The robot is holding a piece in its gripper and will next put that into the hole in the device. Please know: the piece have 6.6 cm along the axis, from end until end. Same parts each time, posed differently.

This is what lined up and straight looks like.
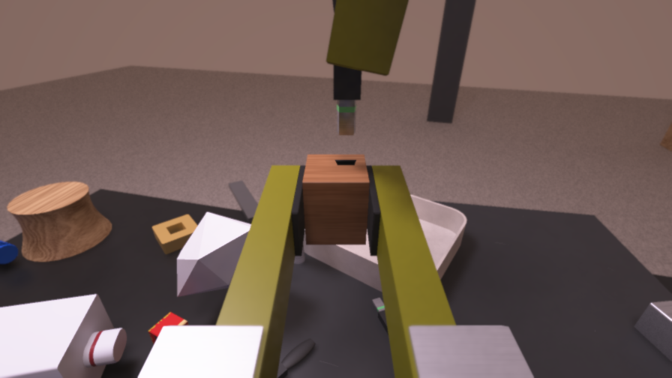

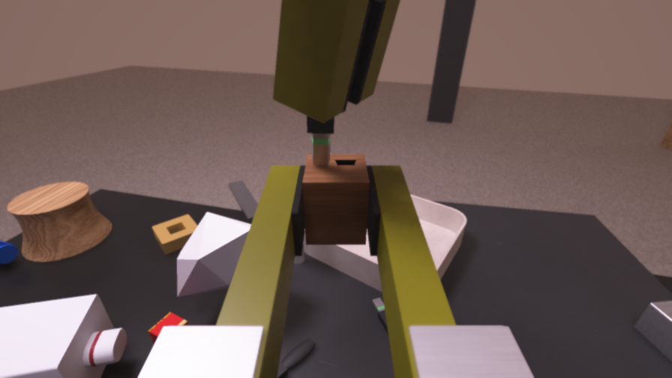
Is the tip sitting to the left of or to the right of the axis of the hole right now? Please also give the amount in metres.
left, 0.010 m
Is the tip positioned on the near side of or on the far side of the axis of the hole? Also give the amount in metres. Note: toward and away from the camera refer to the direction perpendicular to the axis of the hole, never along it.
near side, 0.003 m
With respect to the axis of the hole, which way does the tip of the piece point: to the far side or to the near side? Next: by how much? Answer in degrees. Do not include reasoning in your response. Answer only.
far side, 3°
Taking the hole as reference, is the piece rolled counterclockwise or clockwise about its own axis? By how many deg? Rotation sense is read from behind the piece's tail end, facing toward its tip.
clockwise, 1°

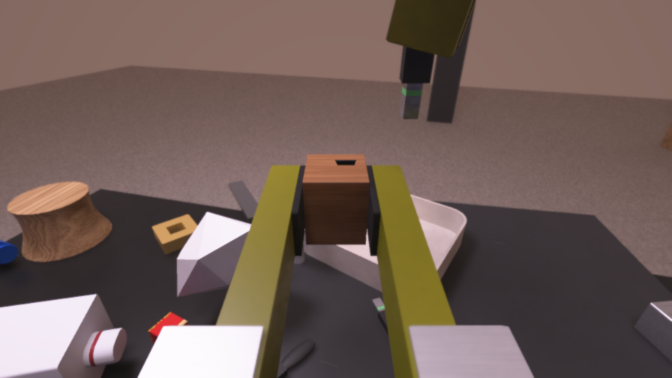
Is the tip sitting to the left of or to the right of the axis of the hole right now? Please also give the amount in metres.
right, 0.025 m
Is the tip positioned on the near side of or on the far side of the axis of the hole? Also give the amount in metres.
far side, 0.005 m
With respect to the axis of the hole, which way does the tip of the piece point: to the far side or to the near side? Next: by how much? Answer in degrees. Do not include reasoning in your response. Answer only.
far side, 5°
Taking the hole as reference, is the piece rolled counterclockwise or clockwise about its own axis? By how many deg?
clockwise, 1°

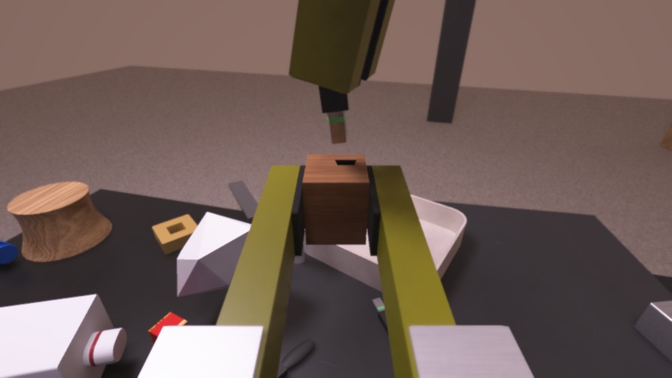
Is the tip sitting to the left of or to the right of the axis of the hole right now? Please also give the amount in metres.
left, 0.003 m
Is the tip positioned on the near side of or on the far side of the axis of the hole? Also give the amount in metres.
far side, 0.002 m
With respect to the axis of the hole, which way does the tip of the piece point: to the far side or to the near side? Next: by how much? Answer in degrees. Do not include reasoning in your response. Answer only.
far side, 7°
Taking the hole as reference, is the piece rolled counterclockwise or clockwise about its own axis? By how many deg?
counterclockwise, 2°

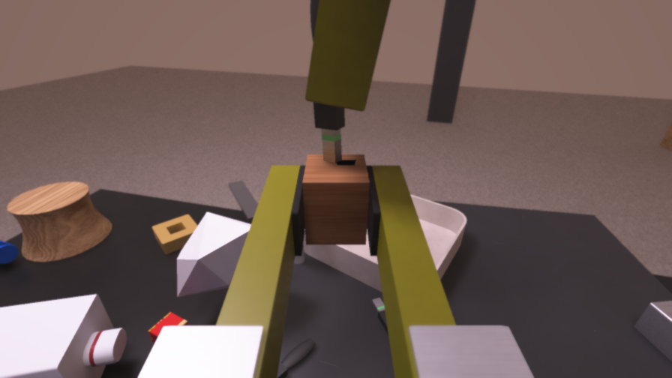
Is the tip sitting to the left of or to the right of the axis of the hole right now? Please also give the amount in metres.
left, 0.006 m
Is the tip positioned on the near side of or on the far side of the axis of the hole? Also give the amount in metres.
0.000 m
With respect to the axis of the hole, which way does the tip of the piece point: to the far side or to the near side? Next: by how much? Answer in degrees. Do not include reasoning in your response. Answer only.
near side, 3°
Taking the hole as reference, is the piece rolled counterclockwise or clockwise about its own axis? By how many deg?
clockwise, 30°

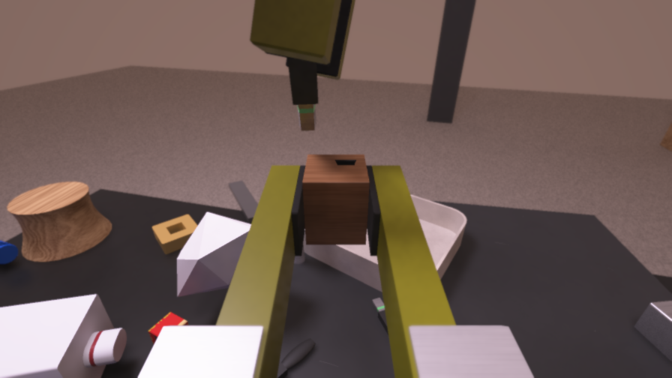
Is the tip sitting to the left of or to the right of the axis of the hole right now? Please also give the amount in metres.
left, 0.016 m
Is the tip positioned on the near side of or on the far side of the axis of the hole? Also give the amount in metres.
far side, 0.012 m
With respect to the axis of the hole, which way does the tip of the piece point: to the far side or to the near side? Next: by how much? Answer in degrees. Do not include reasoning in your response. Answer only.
far side, 20°

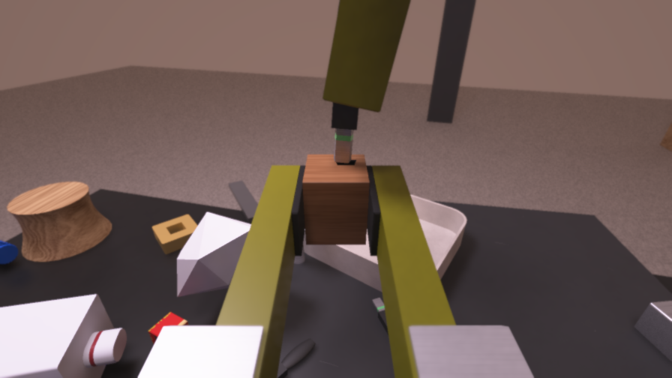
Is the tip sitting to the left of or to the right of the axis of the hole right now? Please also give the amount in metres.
left, 0.002 m
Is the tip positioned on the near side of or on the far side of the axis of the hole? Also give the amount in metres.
0.000 m
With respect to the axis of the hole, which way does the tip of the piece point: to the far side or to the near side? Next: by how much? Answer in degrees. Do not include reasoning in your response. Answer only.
near side, 7°
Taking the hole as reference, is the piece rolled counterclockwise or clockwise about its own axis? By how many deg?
clockwise, 5°

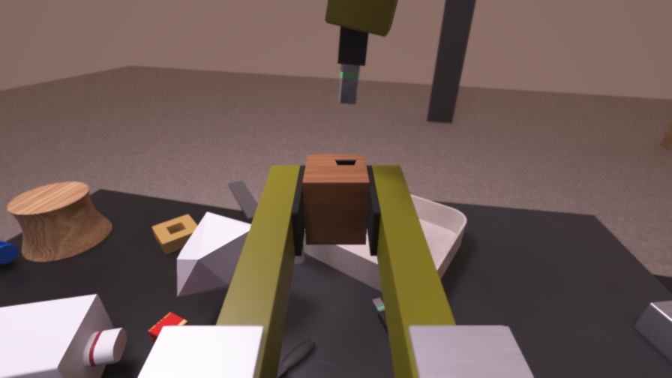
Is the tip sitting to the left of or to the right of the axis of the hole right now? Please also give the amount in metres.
0.000 m
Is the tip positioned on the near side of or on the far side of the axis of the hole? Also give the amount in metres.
far side, 0.004 m
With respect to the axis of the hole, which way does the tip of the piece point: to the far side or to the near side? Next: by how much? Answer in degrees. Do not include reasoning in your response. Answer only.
near side, 7°
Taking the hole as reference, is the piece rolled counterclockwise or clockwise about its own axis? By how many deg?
counterclockwise, 1°
